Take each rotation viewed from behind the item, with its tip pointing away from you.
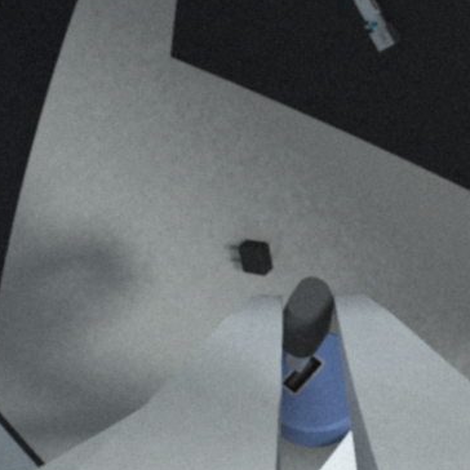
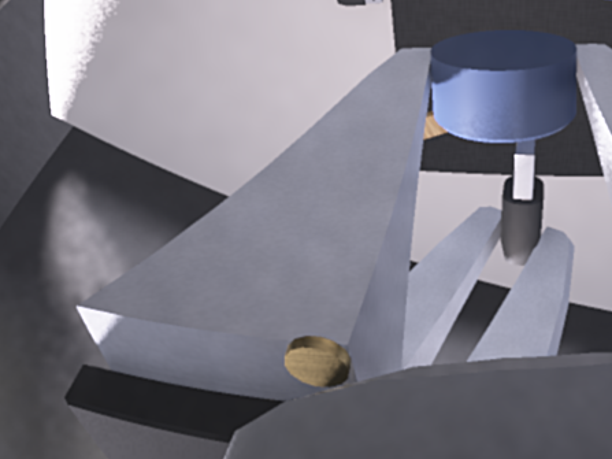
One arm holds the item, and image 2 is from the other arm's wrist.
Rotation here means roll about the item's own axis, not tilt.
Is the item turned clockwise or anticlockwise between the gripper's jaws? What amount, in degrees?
Clockwise, 31 deg
